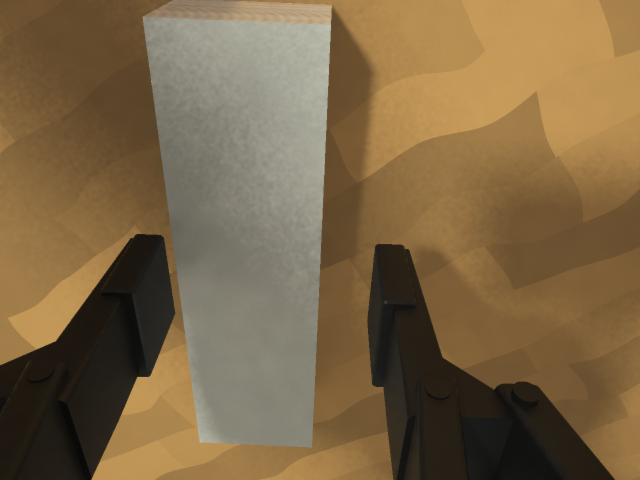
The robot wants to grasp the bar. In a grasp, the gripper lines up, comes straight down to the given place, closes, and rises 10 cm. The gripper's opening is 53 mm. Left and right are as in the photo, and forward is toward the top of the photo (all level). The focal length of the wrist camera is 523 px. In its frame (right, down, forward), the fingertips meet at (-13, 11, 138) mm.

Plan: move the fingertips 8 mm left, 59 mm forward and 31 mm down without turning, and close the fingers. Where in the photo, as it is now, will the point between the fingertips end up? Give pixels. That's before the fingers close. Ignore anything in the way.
(240, 21)

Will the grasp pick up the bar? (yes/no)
yes
